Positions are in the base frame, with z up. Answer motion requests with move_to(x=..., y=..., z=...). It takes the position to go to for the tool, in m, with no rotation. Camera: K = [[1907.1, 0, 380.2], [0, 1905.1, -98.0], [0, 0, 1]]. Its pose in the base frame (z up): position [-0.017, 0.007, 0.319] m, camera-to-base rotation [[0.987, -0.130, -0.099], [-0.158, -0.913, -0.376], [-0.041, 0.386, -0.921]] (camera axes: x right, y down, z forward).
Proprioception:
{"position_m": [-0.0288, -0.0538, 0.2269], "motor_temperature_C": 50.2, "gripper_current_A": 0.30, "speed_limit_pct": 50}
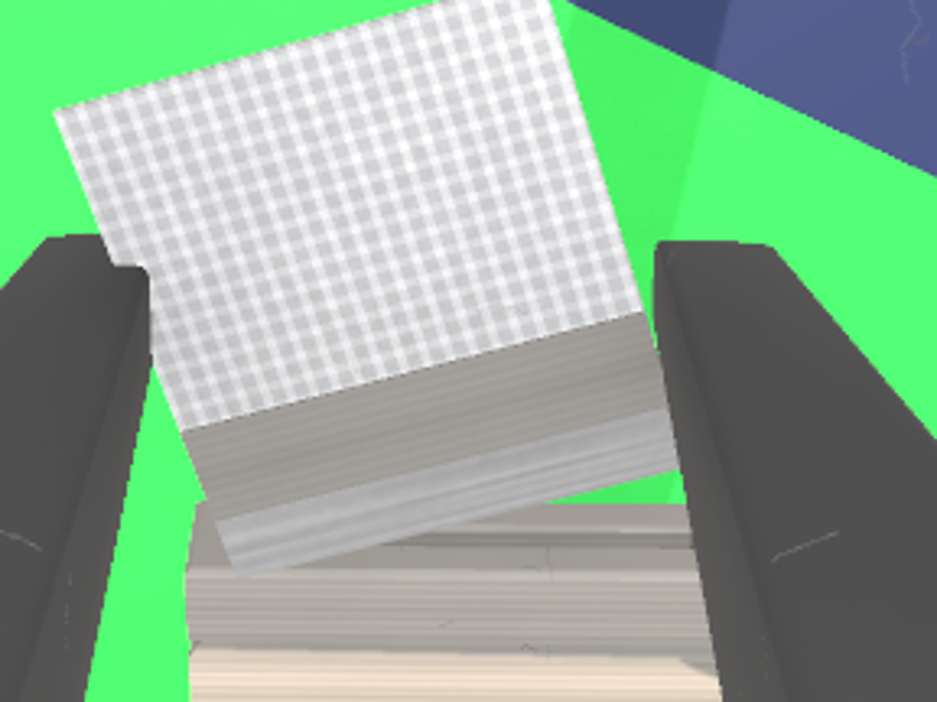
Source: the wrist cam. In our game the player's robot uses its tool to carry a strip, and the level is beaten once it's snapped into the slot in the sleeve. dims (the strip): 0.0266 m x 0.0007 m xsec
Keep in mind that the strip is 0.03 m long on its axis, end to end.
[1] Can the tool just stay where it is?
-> move_to(x=-0.0288, y=-0.0538, z=0.2269)

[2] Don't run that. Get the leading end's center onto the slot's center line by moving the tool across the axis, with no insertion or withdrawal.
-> move_to(x=-0.0287, y=-0.0539, z=0.2223)

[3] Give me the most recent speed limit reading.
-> 50%
